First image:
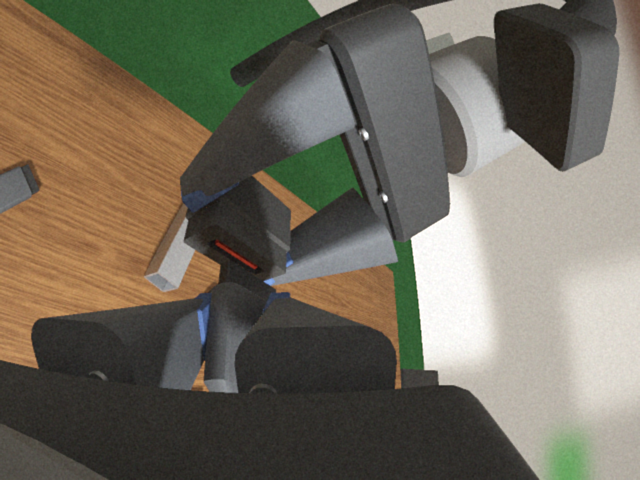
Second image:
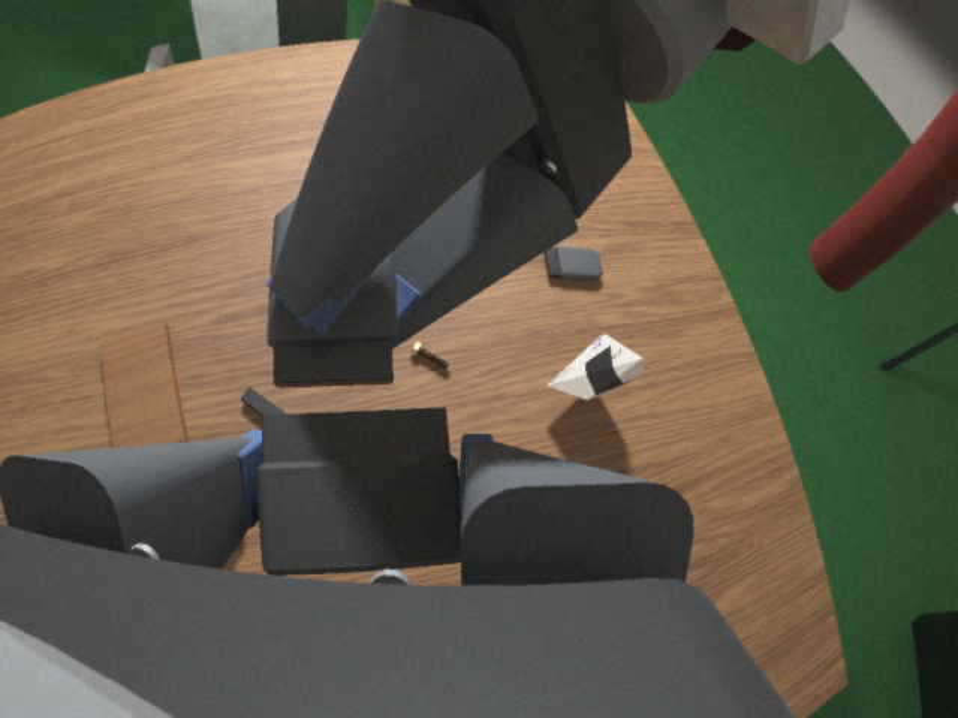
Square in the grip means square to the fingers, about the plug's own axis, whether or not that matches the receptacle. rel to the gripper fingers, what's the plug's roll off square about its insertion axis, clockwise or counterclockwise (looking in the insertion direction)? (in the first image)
counterclockwise
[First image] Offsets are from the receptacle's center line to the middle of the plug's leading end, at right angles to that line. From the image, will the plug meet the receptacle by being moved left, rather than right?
Yes
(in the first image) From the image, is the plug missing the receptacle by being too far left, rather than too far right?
No
